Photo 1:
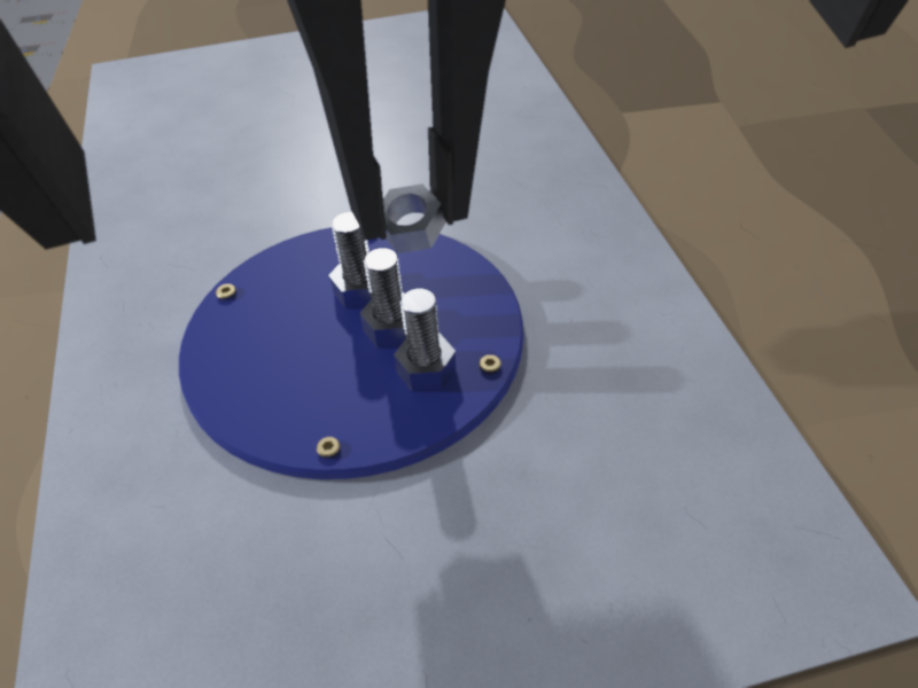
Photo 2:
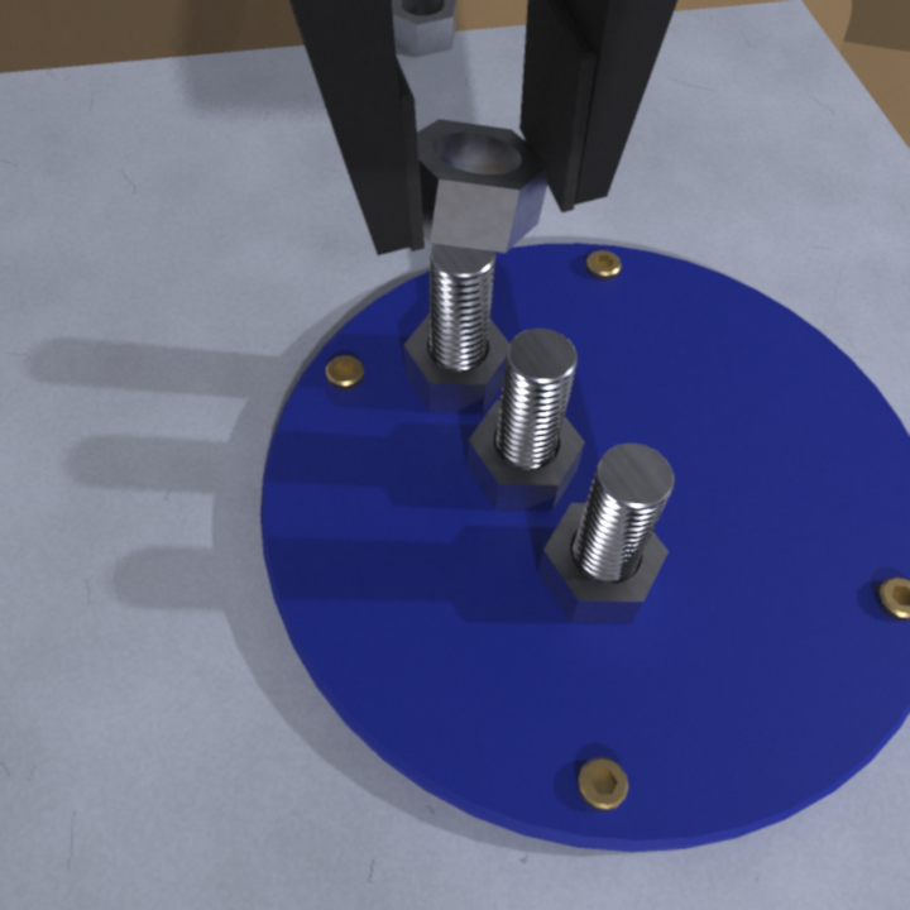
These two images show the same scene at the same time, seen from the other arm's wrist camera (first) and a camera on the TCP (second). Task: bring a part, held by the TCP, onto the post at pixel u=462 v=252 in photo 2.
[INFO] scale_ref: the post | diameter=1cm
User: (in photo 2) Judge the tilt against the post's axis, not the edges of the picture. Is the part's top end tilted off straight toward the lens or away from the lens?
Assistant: Away from the lens, 13 degrees.

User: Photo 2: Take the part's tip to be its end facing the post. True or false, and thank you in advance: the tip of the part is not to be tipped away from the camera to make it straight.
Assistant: False

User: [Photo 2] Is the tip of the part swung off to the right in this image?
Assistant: No.

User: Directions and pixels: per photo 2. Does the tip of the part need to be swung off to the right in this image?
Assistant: Yes.

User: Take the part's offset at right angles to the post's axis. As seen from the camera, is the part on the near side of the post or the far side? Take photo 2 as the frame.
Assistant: near

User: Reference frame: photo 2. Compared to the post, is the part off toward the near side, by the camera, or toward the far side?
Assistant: Toward the near side, 11 mm.

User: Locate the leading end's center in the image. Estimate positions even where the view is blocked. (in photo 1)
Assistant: (413,228)

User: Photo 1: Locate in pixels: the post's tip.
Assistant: (418,300)

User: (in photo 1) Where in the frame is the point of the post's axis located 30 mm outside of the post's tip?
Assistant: (408,215)

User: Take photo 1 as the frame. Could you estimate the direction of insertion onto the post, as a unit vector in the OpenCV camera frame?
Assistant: [0.05, 0.69, 0.73]

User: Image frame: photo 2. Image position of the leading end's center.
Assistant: (466,216)

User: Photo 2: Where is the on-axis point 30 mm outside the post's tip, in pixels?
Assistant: (471,70)

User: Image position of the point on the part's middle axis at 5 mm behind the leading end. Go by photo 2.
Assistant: (472,179)

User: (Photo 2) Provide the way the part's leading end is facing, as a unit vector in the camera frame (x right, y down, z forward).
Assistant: [-0.15, 0.71, 0.69]

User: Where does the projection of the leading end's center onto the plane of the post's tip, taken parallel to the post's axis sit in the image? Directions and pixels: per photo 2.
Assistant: (461,307)

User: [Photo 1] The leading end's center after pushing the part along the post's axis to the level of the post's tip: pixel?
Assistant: (418,274)

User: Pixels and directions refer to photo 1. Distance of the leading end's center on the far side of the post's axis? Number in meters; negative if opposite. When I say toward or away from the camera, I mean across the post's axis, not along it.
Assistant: 0.011

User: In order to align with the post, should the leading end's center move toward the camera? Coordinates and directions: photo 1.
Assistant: yes

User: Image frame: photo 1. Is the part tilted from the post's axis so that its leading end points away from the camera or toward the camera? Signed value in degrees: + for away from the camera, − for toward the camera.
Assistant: 13

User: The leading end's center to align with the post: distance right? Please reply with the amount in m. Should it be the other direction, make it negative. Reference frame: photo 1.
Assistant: -0.001
